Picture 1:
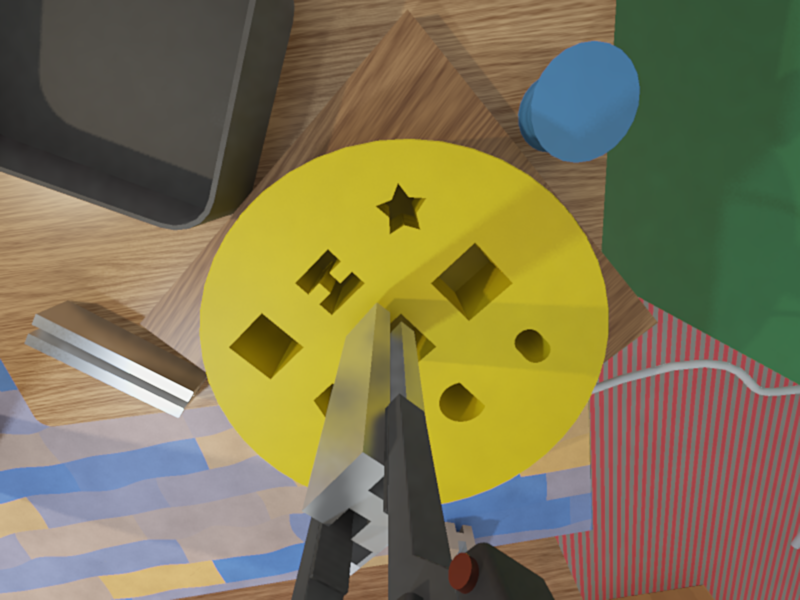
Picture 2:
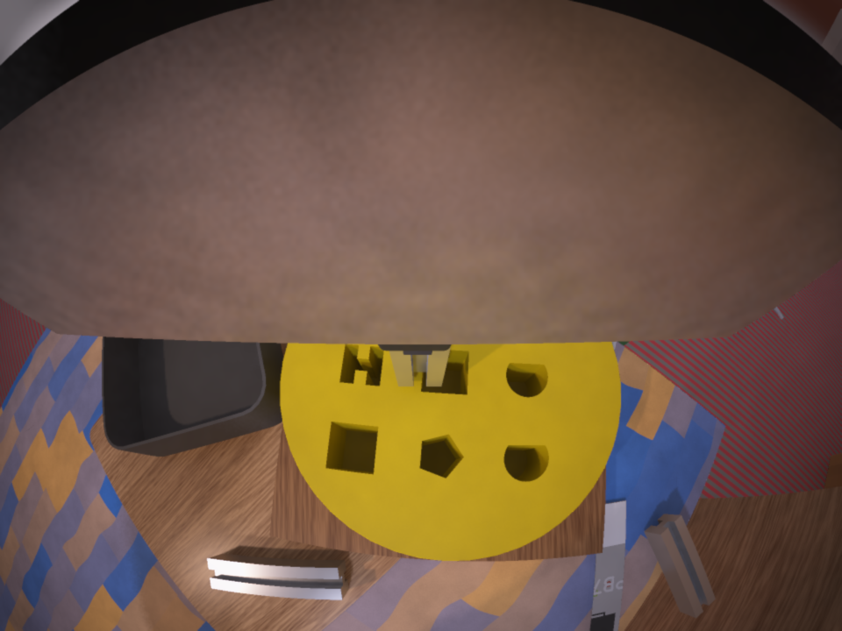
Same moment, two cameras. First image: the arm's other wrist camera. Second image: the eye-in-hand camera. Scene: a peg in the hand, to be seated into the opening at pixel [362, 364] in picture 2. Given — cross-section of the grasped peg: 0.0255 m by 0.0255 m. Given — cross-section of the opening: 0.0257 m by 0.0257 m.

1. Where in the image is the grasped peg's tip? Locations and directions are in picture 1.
(379, 334)
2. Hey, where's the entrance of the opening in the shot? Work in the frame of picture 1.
(329, 283)
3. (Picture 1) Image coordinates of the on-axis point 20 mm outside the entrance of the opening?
(323, 296)
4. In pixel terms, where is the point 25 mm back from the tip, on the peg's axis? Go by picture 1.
(378, 357)
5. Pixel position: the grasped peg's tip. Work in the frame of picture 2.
(419, 366)
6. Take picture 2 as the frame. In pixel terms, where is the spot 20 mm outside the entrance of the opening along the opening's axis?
(356, 354)
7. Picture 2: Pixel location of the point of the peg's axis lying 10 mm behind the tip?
(419, 361)
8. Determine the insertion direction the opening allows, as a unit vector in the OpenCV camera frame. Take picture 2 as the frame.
[0.00, 0.41, 0.91]
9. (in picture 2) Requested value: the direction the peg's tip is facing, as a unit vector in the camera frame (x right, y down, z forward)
[0.00, 0.41, 0.91]
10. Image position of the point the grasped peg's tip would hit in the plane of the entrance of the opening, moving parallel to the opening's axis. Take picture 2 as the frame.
(419, 369)
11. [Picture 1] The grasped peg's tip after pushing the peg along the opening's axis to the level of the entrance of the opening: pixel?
(380, 328)
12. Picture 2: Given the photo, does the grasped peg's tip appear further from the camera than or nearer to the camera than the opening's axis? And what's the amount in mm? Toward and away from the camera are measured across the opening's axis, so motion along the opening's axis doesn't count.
nearer, 13 mm
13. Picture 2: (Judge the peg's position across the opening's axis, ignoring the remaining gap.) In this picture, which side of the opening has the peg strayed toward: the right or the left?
It has strayed toward the right.
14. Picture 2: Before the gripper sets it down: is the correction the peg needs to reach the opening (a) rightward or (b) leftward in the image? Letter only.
b
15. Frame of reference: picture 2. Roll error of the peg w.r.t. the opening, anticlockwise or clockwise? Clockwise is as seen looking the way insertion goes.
anticlockwise
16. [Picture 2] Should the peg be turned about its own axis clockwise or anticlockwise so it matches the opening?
clockwise
